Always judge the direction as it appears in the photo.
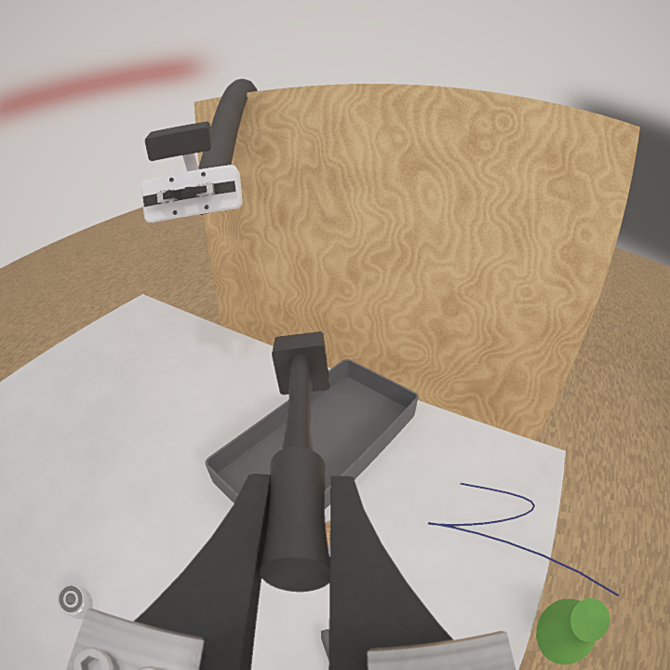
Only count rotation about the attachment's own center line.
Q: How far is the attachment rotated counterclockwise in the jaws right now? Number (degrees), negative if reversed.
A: 6
